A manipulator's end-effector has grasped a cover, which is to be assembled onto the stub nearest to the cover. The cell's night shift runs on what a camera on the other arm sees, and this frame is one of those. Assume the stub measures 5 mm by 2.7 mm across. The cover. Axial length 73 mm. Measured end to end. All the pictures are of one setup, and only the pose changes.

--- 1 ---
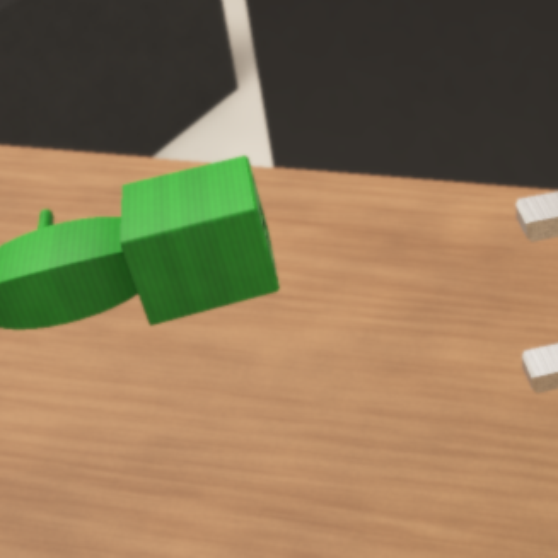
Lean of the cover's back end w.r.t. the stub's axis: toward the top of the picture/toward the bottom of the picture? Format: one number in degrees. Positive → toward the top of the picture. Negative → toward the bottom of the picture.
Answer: -4
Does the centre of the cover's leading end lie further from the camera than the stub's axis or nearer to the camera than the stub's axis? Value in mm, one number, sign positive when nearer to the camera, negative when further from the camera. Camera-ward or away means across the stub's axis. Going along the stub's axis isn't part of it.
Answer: -2.2
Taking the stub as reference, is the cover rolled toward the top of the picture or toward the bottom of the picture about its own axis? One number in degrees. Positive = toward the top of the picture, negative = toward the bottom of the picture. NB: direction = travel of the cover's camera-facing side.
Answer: 1

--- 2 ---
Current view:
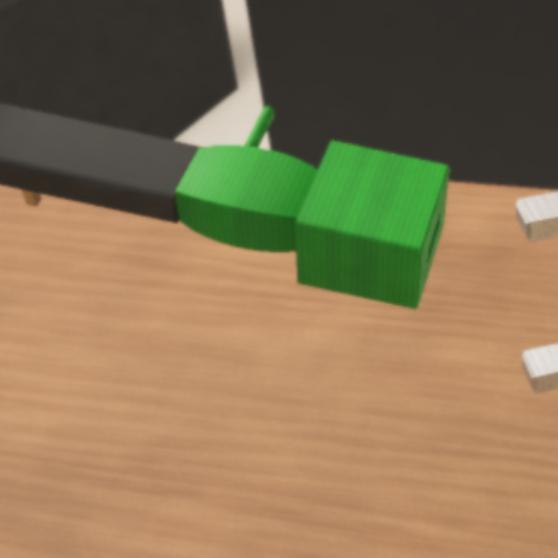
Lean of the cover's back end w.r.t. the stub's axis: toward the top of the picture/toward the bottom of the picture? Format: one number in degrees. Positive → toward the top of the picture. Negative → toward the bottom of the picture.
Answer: 23
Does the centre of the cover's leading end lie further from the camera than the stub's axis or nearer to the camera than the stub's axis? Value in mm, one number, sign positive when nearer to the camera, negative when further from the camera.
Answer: 0.0
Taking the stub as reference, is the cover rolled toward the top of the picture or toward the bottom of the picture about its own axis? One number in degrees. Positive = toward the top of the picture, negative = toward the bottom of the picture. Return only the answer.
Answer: -18

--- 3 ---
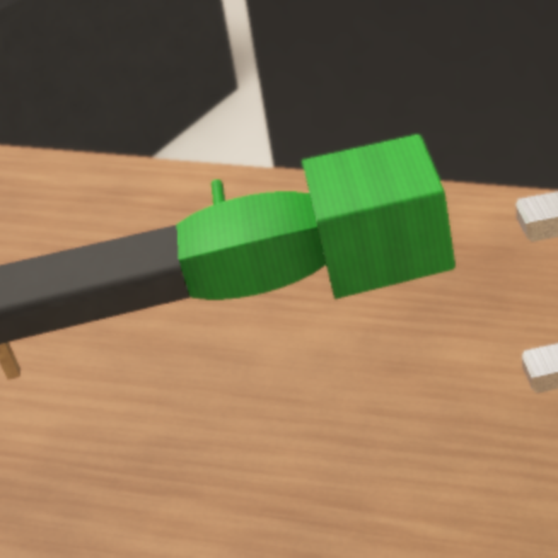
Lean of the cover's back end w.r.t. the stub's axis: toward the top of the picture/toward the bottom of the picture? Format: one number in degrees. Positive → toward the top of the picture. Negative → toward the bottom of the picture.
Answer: -3
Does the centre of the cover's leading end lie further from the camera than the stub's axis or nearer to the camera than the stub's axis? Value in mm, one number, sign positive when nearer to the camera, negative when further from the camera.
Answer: -1.0
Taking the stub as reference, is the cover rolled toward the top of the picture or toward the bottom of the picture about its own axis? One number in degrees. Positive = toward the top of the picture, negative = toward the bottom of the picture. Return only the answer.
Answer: -2

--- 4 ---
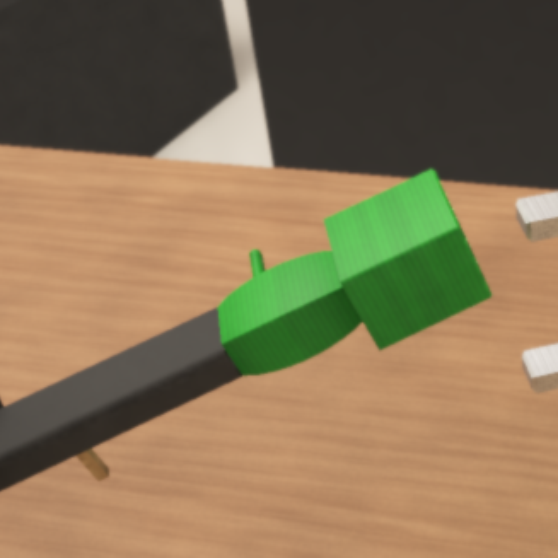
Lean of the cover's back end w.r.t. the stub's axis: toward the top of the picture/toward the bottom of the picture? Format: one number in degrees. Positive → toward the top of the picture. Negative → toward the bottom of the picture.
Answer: -15
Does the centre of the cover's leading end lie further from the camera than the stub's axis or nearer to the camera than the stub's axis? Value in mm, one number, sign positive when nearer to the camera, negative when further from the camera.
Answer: 0.1
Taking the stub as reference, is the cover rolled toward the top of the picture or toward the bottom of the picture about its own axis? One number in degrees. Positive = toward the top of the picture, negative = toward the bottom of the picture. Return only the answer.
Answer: -1

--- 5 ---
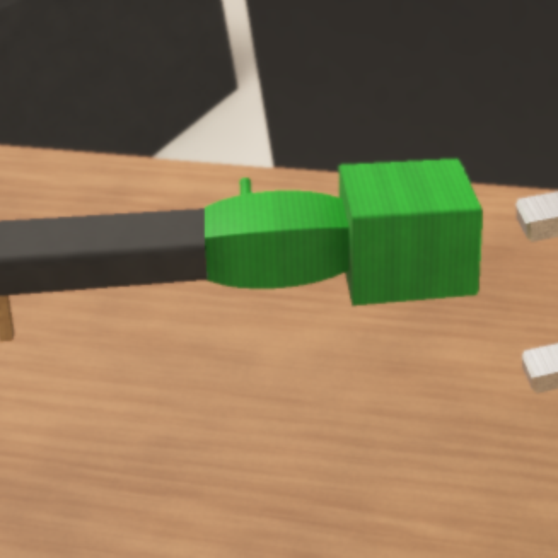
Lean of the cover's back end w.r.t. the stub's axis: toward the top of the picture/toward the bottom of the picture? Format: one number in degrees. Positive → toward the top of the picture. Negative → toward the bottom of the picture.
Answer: 7
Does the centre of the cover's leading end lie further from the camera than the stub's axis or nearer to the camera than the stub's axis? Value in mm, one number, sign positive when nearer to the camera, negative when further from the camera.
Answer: 1.0
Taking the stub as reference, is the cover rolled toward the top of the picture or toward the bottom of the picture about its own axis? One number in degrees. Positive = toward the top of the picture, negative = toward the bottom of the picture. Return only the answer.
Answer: 4

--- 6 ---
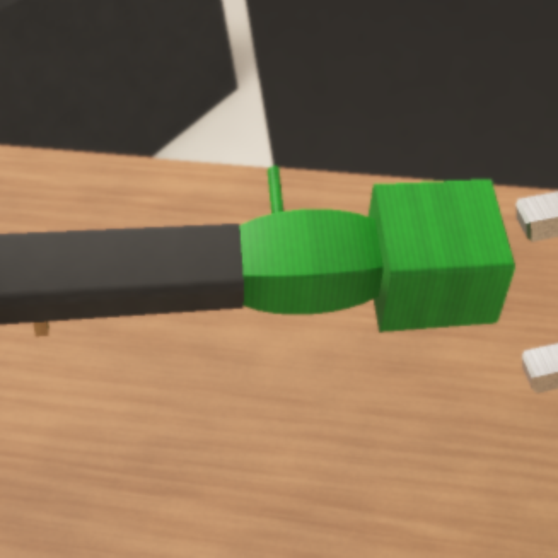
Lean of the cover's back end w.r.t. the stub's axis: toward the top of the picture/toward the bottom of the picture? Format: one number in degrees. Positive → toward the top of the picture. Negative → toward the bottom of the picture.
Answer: 8
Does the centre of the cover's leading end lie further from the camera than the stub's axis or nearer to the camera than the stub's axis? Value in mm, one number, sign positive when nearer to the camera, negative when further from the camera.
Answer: -1.7
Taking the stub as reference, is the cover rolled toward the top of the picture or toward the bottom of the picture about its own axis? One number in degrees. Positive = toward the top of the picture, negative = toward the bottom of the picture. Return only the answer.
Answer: -18

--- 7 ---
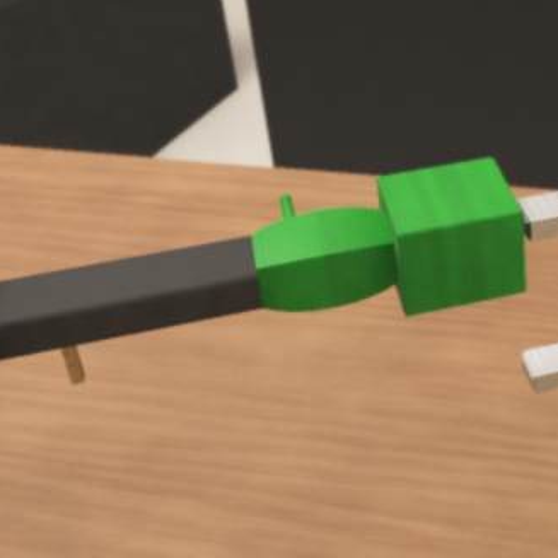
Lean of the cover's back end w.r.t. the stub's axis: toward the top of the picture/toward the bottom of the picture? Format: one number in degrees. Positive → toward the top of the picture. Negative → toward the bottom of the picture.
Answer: 0
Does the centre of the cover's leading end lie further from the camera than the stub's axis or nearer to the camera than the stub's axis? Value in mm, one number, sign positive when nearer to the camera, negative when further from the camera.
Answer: 0.0
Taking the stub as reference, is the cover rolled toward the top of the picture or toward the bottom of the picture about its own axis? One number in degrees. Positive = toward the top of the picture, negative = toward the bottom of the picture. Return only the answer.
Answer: 0
